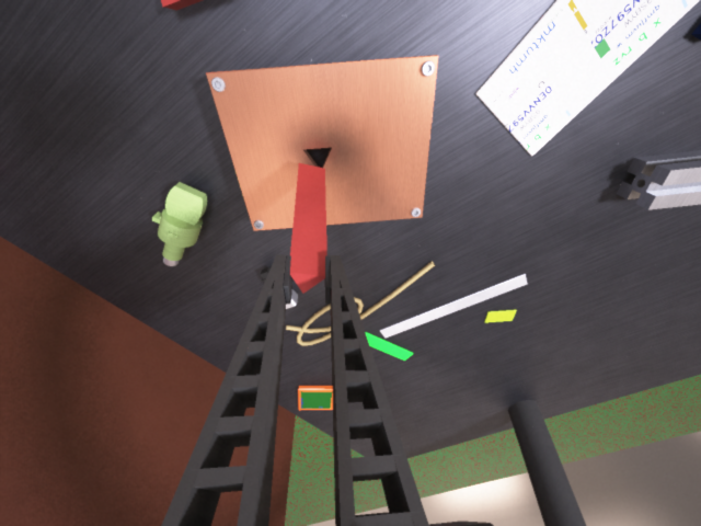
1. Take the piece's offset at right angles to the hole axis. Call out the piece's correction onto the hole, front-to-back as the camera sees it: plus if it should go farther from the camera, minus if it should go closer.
-6.6 mm
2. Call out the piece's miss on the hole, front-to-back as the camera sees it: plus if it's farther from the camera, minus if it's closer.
+6.6 mm
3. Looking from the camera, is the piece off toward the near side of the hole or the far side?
Far side
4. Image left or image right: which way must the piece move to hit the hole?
Image right
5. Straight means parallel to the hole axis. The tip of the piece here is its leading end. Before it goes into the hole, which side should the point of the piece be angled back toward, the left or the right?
It should be angled back toward the right.
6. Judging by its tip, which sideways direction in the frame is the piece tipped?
Left
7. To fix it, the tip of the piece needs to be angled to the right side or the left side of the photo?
It needs to be angled to the right side.
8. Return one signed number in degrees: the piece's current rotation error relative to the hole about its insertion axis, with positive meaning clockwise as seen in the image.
19
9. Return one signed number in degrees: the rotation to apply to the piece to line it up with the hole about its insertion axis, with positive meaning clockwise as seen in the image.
-19
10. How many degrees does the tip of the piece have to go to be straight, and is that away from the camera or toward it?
12°, away from the camera
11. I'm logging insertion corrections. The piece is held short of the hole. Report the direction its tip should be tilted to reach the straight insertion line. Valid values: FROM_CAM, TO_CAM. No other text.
FROM_CAM
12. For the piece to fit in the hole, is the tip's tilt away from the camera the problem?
No
